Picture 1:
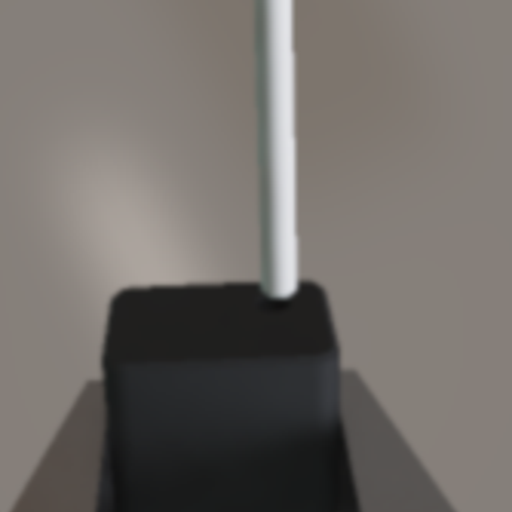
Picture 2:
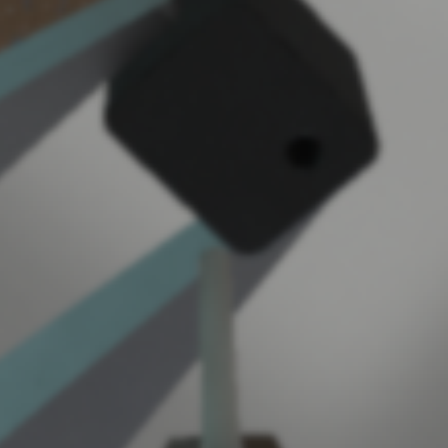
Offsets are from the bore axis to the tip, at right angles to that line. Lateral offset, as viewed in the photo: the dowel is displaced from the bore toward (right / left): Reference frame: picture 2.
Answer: Left
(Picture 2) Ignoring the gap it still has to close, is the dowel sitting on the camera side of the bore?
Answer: No
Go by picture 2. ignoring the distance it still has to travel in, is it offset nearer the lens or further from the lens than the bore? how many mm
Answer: further from the lens, 9.9 mm
